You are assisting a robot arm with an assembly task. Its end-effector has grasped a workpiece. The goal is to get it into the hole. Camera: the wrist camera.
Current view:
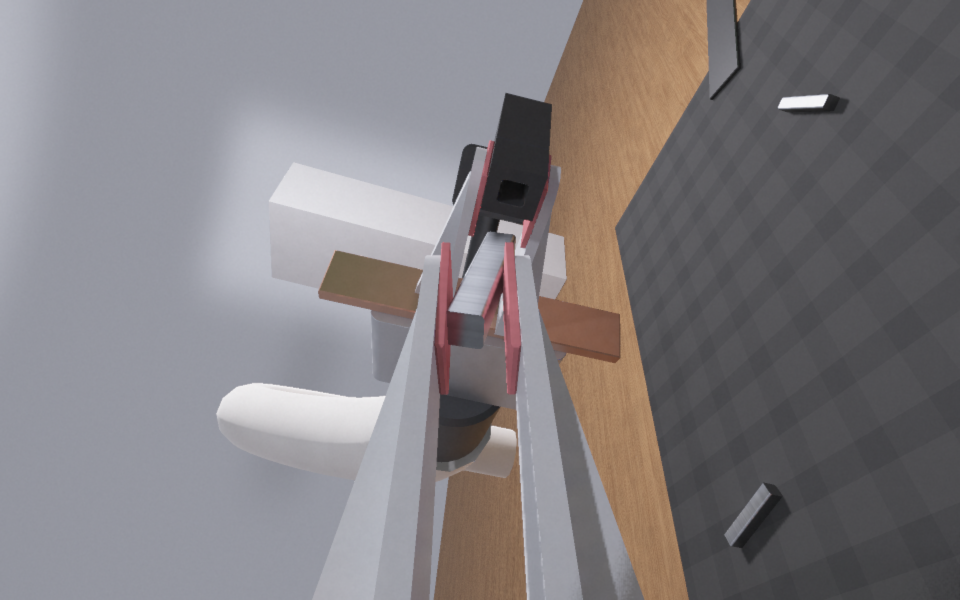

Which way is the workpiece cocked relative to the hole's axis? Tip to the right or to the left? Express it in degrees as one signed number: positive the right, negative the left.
6
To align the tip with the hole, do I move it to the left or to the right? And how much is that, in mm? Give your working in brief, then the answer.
Tip at (500, 246), hole at (512, 193)
Gap along the axis ≈ 22.1 mm
Pushed straight in, it lands at (508, 192)
Its miss has a component of 4.3 px to the left
Scale that way ≈ 3.73 px/mm
Offset = 4.3 / 3.73 = 1.2 mm
So: Right, 1.2 mm
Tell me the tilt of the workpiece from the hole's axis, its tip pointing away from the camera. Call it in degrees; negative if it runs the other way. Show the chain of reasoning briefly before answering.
If it were straight, the workpiece would be seen about 41° from end-on
It's seen about 25° from end-on
Its rear end leans 41 - 25 = 16° nearer to the camera, so its tip points further from the camera
So: 16
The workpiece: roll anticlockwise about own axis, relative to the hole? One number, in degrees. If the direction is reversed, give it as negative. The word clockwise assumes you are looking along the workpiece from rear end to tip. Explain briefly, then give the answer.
Across its tip, its midline runs from (486, 245) to (515, 248)
Matched to the hole, that would run from (486, 242) to (514, 251)
So it's rolled about 12° anticlockwise
So: 12
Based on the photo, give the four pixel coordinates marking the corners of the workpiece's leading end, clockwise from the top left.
(486, 231), (516, 234), (514, 262), (485, 258)
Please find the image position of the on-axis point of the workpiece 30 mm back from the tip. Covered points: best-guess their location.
(472, 309)
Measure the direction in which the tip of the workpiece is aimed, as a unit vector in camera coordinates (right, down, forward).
[0.20, -0.49, 0.85]
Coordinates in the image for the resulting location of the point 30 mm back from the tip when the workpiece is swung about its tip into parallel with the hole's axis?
(485, 346)
